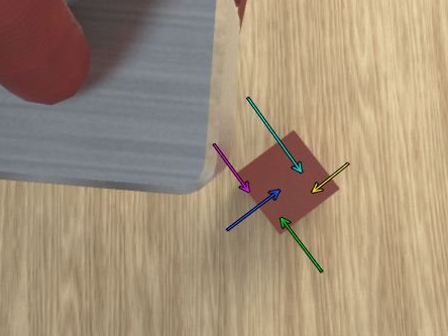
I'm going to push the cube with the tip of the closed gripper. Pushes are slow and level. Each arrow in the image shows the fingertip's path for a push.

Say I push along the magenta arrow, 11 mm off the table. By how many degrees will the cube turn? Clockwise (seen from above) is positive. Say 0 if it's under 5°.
-24
